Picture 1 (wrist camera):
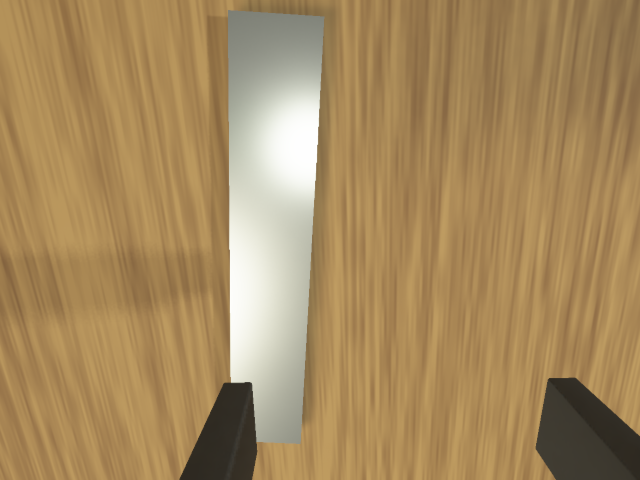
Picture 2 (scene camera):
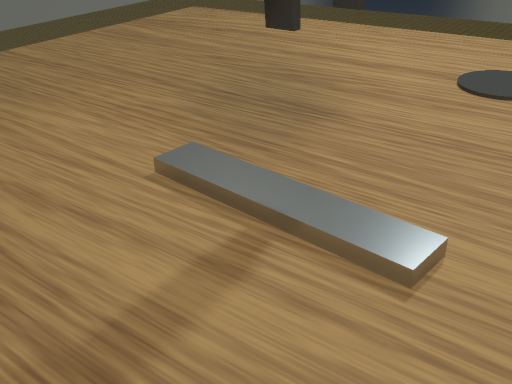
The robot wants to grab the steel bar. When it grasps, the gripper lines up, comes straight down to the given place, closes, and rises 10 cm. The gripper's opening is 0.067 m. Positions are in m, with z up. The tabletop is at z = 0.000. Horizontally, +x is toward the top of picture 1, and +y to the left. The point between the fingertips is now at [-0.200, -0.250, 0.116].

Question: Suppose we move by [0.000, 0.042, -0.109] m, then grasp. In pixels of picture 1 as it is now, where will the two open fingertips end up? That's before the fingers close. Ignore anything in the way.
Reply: [204, 260] and [338, 258]

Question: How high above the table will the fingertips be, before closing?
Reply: 0.007 m

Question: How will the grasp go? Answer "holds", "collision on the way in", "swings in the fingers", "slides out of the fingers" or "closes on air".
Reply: holds

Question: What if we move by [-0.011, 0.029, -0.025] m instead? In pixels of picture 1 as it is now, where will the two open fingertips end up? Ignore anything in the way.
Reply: [172, 388] and [394, 385]

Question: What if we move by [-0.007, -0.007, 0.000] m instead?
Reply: [286, 441] and [567, 438]

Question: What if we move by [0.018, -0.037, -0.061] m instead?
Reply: [378, 258] and [560, 256]

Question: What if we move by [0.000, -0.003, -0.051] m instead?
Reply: [284, 315] and [471, 313]

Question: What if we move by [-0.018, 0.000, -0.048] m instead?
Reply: [278, 364] and [462, 361]

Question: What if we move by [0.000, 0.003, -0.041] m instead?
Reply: [264, 330] and [465, 327]
